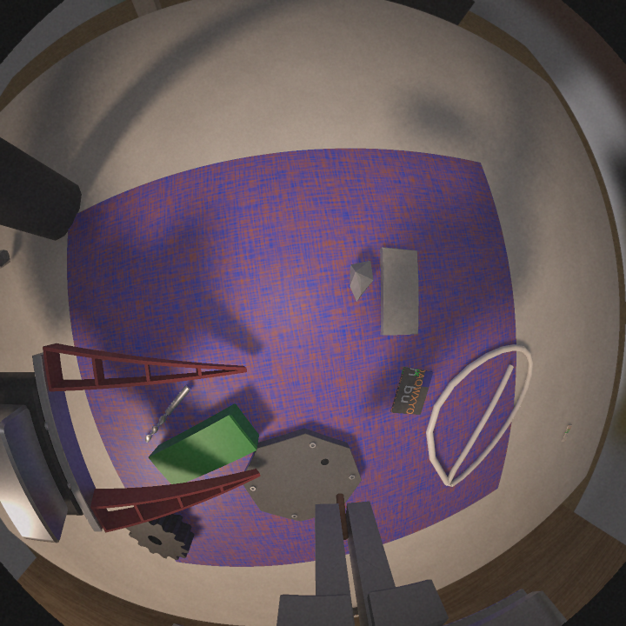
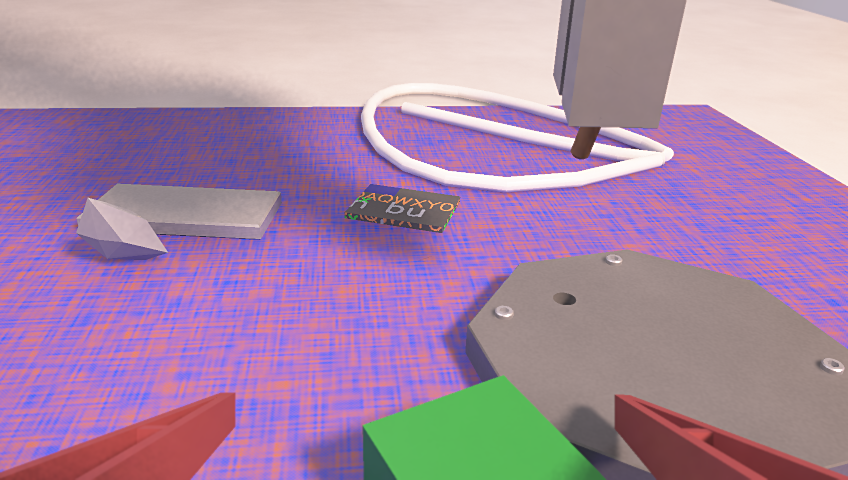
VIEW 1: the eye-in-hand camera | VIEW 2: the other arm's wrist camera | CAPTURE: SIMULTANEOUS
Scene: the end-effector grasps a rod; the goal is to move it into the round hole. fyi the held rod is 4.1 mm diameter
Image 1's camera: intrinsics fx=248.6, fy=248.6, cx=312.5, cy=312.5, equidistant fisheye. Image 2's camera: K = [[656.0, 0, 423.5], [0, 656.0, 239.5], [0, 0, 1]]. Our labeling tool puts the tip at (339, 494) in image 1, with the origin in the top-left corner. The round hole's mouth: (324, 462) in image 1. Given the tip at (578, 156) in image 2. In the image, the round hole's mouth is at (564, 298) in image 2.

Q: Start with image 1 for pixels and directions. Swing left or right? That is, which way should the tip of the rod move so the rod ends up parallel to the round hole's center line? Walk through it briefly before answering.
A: Tip at (339, 494)
20 mm back along its center line: (342, 525)
If it were straight, that would be at (348, 520)
The difference has a component of 6.9 px left
At about 2.13 px/mm, that's 6.9 / 2.13 = 3.2 mm
Its rear end leans asin(3.2 / 20) = 9° that way, so its tip points right
Final answer: Left
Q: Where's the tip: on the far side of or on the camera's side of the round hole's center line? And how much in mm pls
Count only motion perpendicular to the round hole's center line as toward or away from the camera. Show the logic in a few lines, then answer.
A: Image 1: tip at (339, 494), round hole at (324, 462)
Image 2: tip at (578, 156), round hole at (564, 298)
Let g be the gap along the axis, d the offset away from image 1's camera, and s the offset to the right in image 1
s ≈ 2.6 mm
In image 1 it looks 20.3 mm out along the axis: 0.6 g + 0.8 d - 0.01 s = 20.3
In image 2 it looks 30.6 mm out along the axis: 0.85 g + 0.24 d + 0.47 s = 30.6
Solving: g = 34.7 mm, d = -0.7 mm
Final answer: Camera's side, 0.7 mm
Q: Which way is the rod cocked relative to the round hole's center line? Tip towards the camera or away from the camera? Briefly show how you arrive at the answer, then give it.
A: Tip at (339, 494)
20 mm back along its center line: (342, 525)
If it were straight, that would be at (348, 520)
The difference has a component of 3.9 px away from the camera
At about 1.18 px/mm, that's 3.9 / 1.18 = 3.3 mm
Its rear end leans asin(3.3 / 20) = 9° that way, so its tip points towards the camera
Final answer: Towards
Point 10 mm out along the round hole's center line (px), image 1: (327, 470)
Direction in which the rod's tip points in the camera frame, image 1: [0.00, -0.22, 0.97]
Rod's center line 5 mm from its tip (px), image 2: (586, 135)
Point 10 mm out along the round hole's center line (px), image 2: (570, 262)
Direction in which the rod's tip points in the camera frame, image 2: [-0.22, 0.79, 0.56]
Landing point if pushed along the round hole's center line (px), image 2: (558, 293)
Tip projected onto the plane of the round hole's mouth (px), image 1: (328, 460)
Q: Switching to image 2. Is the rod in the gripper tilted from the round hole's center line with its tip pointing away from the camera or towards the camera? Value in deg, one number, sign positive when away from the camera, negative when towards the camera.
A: 4
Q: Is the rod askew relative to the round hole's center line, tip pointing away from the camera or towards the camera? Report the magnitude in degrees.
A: Away, 4 degrees
